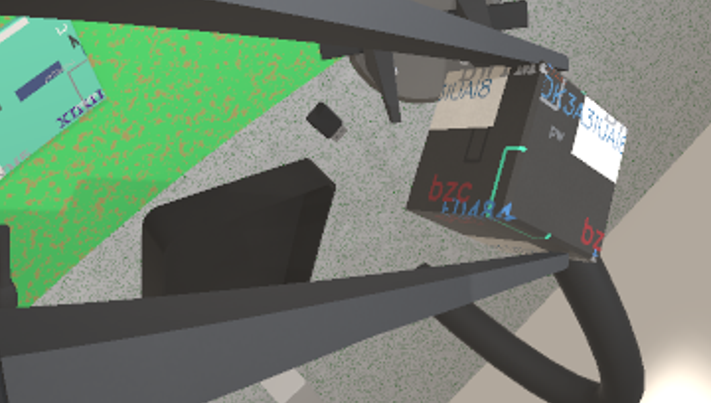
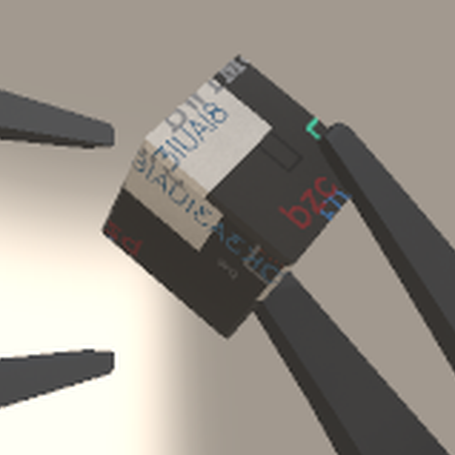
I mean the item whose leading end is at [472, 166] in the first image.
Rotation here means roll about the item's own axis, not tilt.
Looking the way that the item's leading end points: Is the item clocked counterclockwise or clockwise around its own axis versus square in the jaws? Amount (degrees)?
22° clockwise
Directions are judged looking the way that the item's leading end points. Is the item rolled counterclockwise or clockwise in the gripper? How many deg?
22° clockwise
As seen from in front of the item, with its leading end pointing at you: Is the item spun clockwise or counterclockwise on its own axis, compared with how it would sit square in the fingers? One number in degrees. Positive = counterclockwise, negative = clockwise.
+22
